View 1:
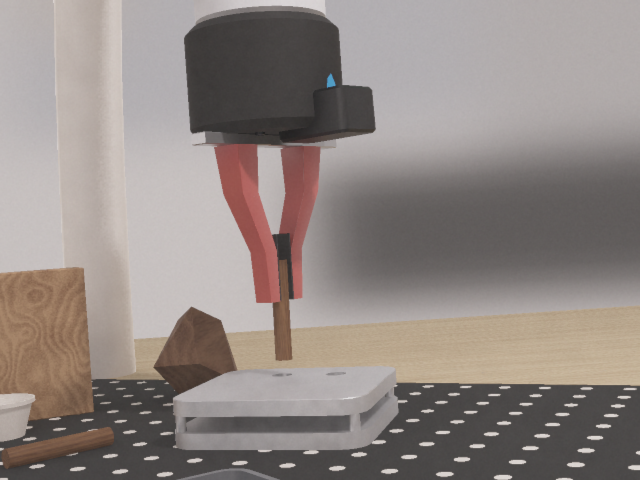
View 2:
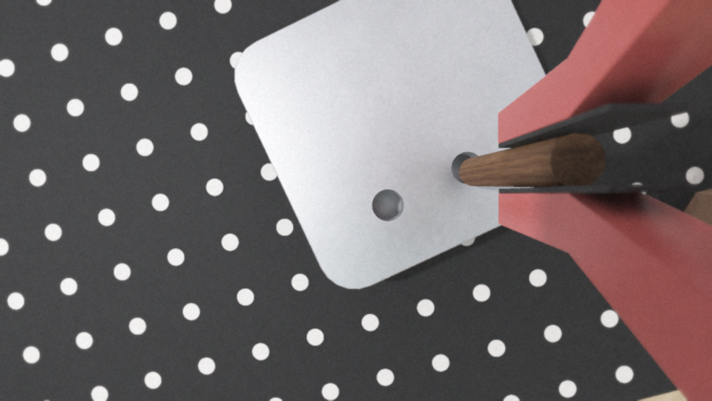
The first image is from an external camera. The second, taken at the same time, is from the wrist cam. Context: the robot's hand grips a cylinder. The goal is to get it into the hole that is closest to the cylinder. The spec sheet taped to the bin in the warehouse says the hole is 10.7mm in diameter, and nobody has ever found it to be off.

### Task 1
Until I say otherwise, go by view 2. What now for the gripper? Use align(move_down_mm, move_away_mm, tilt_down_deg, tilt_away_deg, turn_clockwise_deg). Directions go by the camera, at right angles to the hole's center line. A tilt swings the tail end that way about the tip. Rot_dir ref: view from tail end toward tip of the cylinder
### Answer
align(-1.7, 0.8, -2, 0, 0)
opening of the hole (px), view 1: x=282, y=374
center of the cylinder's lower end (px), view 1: x=284, y=359
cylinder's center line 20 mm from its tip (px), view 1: x=281, y=321
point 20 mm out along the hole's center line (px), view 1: x=279, y=337
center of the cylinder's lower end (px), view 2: x=473, y=171
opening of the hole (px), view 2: x=467, y=167
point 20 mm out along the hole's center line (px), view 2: x=488, y=162
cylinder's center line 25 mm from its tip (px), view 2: x=507, y=168
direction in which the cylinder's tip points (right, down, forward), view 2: [0.01, -0.05, 1.00]
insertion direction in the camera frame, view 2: [0.02, -0.02, 1.00]
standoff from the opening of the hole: 8 mm
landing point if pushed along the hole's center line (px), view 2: x=466, y=173
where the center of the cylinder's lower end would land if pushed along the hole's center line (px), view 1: x=285, y=374
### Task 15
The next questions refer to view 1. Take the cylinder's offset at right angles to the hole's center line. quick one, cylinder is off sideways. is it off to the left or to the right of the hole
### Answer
to the right
